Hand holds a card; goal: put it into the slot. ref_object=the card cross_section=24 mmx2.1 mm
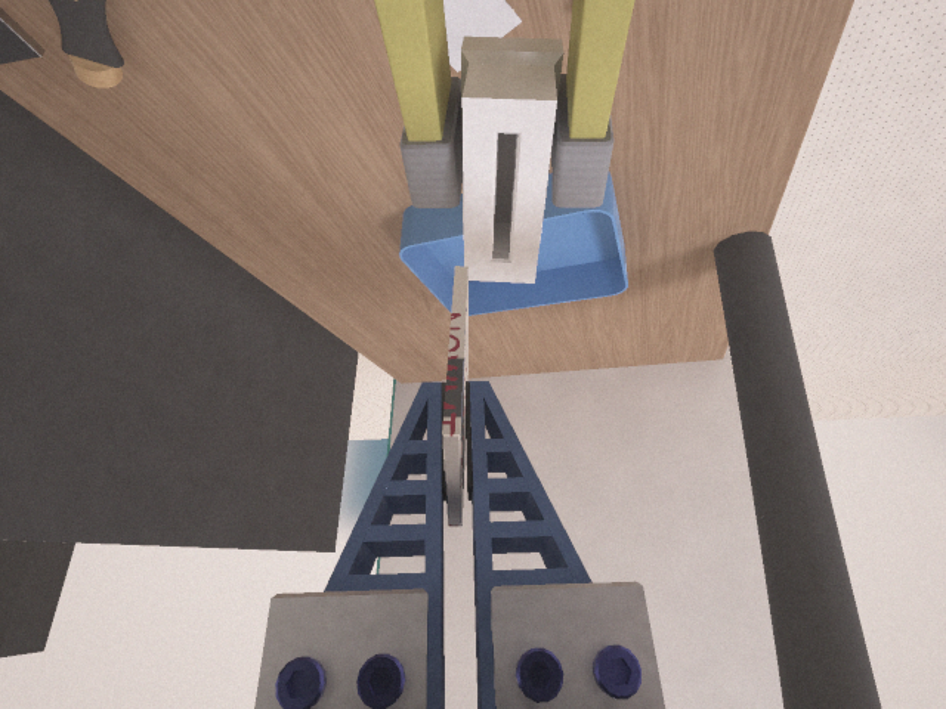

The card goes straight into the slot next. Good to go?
Not yet. Swing the card's back end 3° left, pivoting on its leading end. Move the card 0.5 cm right and 1.3 cm toward the camera. Then slide it straight in.
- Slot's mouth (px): (503, 204)
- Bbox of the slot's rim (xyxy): [492, 134, 517, 260]
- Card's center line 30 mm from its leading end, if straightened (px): (444, 476)
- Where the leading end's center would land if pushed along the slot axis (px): (469, 257)
